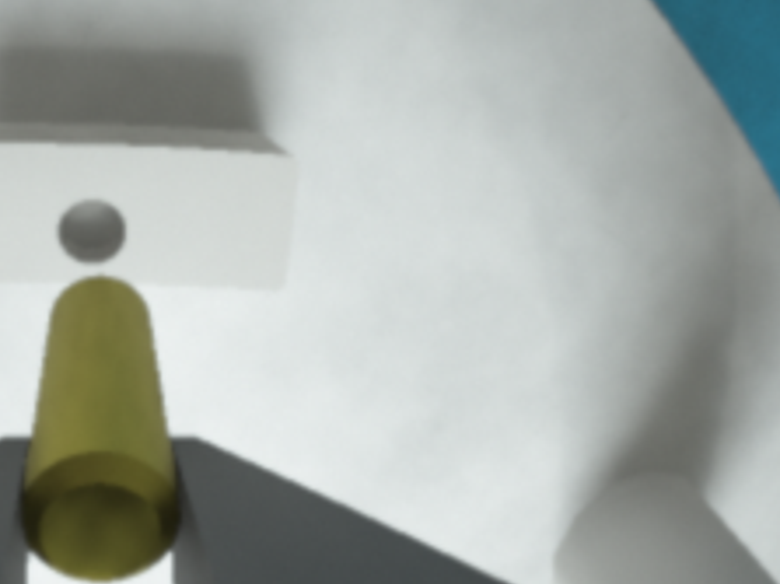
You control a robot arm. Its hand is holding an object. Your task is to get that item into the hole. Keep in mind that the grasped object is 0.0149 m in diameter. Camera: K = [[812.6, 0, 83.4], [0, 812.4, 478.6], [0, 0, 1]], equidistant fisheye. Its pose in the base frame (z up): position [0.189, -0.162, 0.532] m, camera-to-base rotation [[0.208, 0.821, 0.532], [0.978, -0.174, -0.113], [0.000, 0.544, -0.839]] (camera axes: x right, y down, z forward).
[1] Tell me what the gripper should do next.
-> Move the object 9.9 mm down in the image. Then guide it straight in.
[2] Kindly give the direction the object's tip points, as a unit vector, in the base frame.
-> [0.01, 0.01, -1.00]
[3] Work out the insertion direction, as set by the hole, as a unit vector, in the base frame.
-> [0.00, 0.00, -1.00]
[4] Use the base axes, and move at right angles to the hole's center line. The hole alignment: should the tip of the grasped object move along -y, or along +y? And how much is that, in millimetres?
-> -y, 2.4 mm
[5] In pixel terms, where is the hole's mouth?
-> [92, 232]
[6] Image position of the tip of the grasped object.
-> [100, 319]
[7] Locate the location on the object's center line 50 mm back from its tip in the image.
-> [100, 515]
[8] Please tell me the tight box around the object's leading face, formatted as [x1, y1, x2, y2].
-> [63, 284, 137, 352]
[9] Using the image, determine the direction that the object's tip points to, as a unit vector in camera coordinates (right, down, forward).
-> [0.02, -0.54, 0.84]
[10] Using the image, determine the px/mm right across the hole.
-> 4.1
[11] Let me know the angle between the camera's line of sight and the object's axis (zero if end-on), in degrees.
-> 21.1°
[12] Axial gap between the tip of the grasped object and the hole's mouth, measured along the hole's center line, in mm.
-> Hard to tell at this size: about 69 to 90 mm. A closer look would help.
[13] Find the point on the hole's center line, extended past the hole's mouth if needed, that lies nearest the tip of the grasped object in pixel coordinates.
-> [97, 379]
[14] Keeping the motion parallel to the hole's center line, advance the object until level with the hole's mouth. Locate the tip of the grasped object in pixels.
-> [93, 193]
